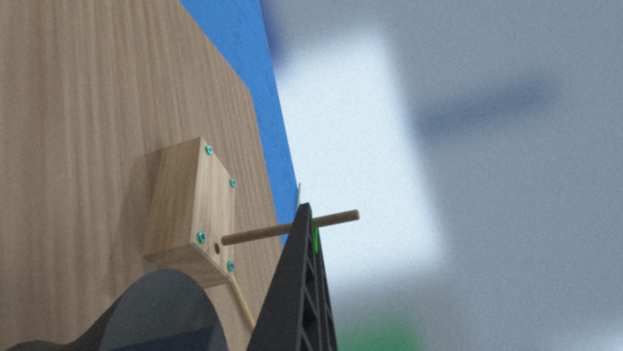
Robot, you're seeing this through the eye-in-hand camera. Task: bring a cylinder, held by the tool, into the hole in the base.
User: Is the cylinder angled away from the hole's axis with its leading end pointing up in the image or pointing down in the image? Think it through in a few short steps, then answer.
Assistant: Leading end at (222, 241)
50 mm back along its center line: (325, 221)
If it were straight, that would be at (325, 214)
The difference has a component of 6.7 px down in the image
At about 2.27 px/mm, that's 6.7 / 2.27 = 3.0 mm
Its back end leans asin(3.0 / 50) = 3° that way, so its leading end points up in the image
Answer: up
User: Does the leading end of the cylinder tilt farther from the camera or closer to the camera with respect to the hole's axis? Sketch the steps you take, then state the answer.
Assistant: If it were straight, the cylinder would be seen about 67° from end-on
It's seen about 62° from end-on
Its back end leans 67 - 62 = 5° closer to the camera, so its leading end points farther from the camera
Answer: farther
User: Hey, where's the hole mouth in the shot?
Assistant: (217, 248)
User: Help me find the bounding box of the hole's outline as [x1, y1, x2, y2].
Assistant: [214, 242, 219, 254]
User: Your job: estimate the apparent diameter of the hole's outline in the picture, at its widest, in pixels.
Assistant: 12 px
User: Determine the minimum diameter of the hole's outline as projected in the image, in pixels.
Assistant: 5 px
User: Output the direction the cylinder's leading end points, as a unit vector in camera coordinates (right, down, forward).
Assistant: [-0.95, 0.22, 0.23]
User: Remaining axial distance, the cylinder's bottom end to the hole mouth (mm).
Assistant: 2.5 mm
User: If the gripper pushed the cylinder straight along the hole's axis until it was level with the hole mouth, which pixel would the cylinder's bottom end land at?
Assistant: (217, 242)
